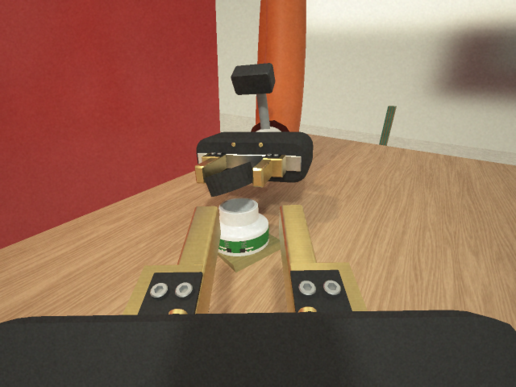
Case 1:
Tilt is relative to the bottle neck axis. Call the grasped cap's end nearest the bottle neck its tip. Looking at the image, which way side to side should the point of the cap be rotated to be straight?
Left
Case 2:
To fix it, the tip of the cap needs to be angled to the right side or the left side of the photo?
It needs to be angled to the left side.
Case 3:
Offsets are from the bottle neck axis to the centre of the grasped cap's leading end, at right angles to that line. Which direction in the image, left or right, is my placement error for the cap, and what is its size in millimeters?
Left, 3.3 mm
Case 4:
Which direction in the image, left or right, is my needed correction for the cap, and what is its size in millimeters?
Right, 3.3 mm
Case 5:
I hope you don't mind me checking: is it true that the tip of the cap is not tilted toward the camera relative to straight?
No
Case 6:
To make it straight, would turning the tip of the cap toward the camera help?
No
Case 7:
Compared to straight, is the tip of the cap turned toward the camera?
Yes
